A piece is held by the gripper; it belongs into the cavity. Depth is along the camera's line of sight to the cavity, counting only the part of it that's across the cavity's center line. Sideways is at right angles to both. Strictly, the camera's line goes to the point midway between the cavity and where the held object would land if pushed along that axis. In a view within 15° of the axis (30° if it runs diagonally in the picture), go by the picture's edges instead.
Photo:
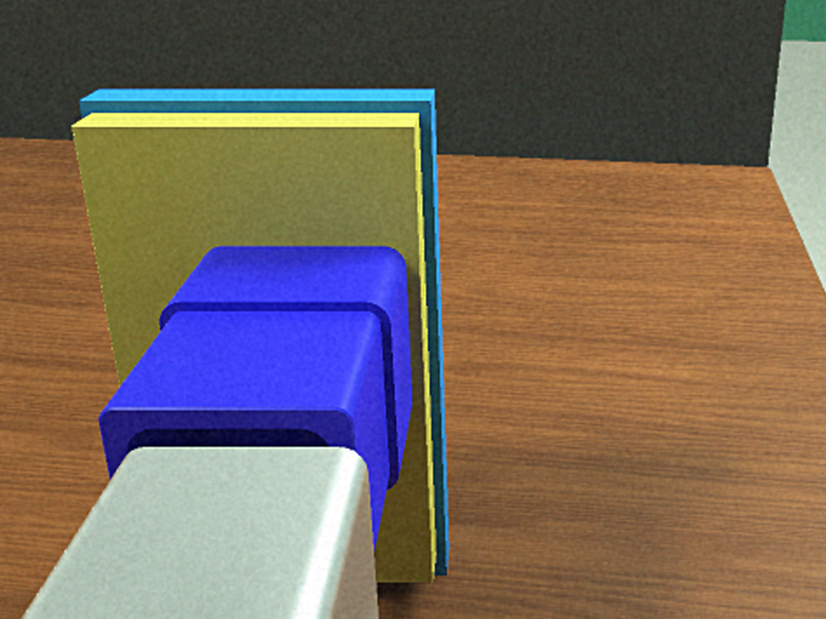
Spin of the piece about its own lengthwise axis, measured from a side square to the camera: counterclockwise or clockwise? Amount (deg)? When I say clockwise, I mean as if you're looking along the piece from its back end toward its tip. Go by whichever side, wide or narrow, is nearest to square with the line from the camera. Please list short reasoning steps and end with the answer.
Across its tip, its midline runs from x=145, y=541 to x=368, y=541
Square to the camera, that would run from x=146, y=507 to x=362, y=574
So it's rolled about 22° counterclockwise
Answer: counterclockwise, 22 degrees
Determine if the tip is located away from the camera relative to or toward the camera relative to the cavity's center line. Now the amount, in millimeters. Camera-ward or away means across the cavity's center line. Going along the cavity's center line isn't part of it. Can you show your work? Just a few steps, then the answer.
Tip at x=256, y=541, cavity at x=237, y=511
Gap along the axis ≈ 29.6 mm
Pushed straight in, it lands at x=305, y=410
Its miss has a component of 118.4 px toward the camera
Scale that way ≈ 4.97 px/mm
Offset = 118.4 / 4.97 = 23.8 mm
Answer: toward, 23.8 mm
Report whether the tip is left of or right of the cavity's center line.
right
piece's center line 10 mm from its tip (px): x=234, y=600
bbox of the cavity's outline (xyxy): [122, 428, 343, 589]
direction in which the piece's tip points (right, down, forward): [0.00, -0.36, 0.93]
